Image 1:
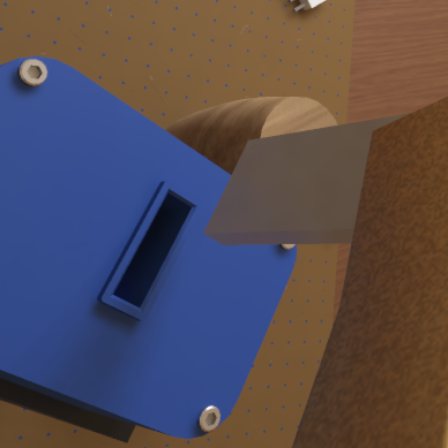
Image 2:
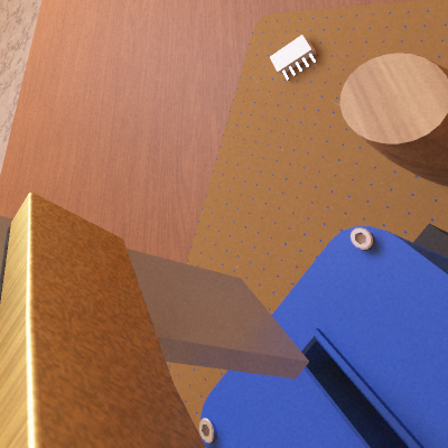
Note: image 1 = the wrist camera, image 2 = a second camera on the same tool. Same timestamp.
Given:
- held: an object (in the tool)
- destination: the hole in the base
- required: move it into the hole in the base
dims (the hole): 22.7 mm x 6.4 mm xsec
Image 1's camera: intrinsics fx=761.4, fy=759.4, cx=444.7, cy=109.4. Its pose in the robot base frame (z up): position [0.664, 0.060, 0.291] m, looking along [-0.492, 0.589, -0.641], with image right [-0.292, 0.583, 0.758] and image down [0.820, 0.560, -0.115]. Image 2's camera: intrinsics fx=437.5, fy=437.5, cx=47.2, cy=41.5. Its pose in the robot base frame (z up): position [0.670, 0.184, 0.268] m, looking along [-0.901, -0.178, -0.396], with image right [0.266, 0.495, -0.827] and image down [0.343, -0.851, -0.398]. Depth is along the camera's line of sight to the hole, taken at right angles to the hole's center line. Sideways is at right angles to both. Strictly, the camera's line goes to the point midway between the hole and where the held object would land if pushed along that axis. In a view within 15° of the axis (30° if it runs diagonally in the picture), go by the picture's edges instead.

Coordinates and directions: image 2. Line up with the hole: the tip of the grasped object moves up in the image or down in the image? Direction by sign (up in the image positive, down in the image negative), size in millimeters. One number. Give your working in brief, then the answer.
Leading end at [266, 324], hole at [348, 400]
Gap along the axis ≈ 14.8 mm
Pushed straight in, it lands at [304, 332]
Its miss has a component of 61.2 px up in the image
Scale that way ≈ 5.32 px/mm
Offset = 61.2 / 5.32 = 11.5 mm
Answer: -11.5
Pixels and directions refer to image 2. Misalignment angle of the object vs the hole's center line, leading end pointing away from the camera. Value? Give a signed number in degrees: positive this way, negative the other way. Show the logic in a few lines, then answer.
Leading end at [266, 324]
30 mm back along its center line: [173, 305]
If it were straight, that would be at [174, 303]
The difference has a component of 1.3 px away from the camera
At about 3.71 px/mm, that's 1.3 / 3.71 = 0.4 mm
Its back end leans asin(0.4 / 30) = 1° that way, so its leading end points toward the camera
Answer: -1
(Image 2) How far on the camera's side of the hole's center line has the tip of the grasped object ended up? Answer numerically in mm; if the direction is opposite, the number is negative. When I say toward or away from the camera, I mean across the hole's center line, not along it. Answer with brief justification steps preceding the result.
Image 2: leading end at [266, 324], hole at [348, 400]
Image 1: leading end at [235, 191], hole at [155, 249]
Let g be the gap along the axis, d the offset away from image 2's camera, and s the offset downward in image 2
s ≈ -11.5 mm
In image 2 it looks 13.2 mm out along the axis: 0.47 g + 0.88 d + 0.08 s = 13.2
In image 1 it looks 14.2 mm out along the axis: 0.48 g - 0.29 d - 0.83 s = 14.2
Solving: g = 14.7 mm, d = 8.2 mm
Answer: -8.2
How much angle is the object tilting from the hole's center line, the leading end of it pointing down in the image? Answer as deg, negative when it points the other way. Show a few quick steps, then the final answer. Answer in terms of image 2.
Leading end at [266, 324]
30 mm back along its center line: [173, 305]
If it were straight, that would be at [174, 303]
The difference has a component of 1.9 px down in the image
At about 5.59 px/mm, that's 1.9 / 5.59 = 0.3 mm
Its back end leans asin(0.3 / 30) = 1° that way, so its leading end points up in the image
Answer: -1
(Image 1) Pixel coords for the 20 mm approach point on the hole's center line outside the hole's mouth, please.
[211, 249]
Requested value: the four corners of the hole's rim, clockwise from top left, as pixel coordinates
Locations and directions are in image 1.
[169, 192], [193, 207], [141, 308], [114, 294]
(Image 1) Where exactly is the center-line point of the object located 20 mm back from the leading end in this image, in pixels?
[297, 185]
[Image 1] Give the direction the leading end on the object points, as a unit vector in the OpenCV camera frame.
[-0.75, 0.12, 0.65]
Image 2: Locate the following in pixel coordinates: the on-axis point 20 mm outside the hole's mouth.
[293, 392]
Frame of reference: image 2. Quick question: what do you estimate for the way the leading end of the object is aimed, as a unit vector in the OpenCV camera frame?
[0.84, 0.38, 0.39]
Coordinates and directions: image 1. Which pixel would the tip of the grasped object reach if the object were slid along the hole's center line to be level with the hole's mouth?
[195, 194]
